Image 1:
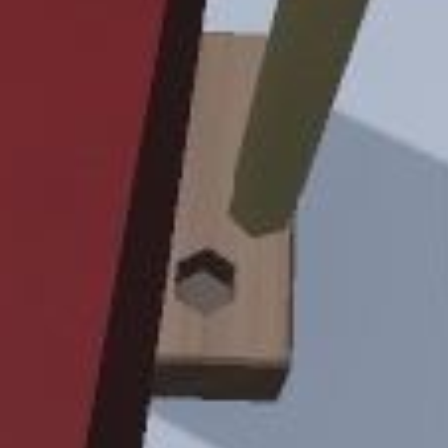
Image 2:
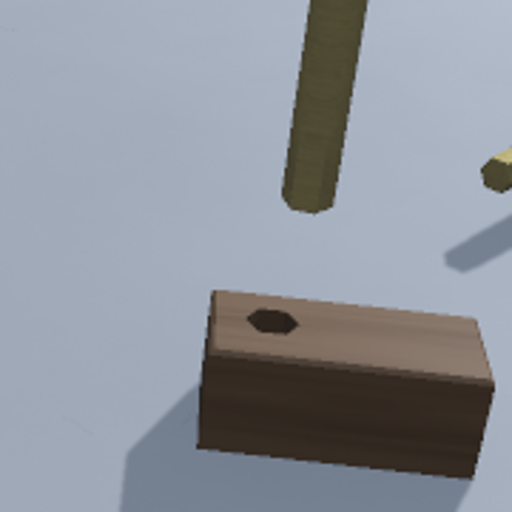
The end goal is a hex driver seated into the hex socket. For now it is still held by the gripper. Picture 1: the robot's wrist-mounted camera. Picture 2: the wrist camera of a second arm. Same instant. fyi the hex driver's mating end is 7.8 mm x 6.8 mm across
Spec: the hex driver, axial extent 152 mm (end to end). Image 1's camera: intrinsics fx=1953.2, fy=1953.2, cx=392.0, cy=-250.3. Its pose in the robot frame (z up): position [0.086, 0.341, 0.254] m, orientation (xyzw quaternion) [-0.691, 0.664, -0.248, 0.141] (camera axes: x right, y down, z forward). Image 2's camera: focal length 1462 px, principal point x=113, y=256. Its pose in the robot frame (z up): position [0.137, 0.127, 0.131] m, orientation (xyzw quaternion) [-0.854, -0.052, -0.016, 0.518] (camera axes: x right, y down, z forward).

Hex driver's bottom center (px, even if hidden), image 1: x=260, y=207
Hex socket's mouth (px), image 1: x=205, y=281
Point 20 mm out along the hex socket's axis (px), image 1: x=219, y=229
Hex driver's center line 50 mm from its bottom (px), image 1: x=314, y=27
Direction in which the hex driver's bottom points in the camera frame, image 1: [-0.16, 0.52, 0.84]
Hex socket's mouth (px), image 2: x=272, y=321
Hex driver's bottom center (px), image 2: x=306, y=204
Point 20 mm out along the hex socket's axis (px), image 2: x=290, y=206
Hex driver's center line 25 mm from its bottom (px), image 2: x=332, y=41
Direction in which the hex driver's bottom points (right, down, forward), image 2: [-0.08, 0.88, 0.46]
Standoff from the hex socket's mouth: 23 mm
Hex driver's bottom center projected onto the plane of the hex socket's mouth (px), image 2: x=285, y=337
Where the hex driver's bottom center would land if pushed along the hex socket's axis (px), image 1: x=242, y=268
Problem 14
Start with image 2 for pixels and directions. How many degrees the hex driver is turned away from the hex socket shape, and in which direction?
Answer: 12° clockwise
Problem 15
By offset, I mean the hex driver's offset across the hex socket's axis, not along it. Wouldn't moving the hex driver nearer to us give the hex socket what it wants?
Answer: No
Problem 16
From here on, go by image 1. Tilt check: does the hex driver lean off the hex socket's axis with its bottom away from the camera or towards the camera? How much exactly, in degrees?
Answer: 0°
